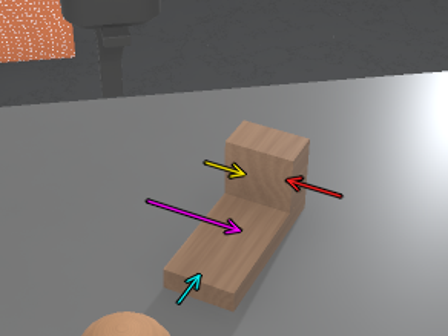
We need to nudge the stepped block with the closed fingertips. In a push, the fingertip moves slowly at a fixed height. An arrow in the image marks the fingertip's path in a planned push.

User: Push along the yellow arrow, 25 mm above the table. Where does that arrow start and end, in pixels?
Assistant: From (205, 162) to (243, 174)

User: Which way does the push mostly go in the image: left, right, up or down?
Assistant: right

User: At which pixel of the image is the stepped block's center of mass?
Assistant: (250, 207)

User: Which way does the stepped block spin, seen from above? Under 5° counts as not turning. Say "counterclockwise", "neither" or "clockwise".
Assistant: clockwise
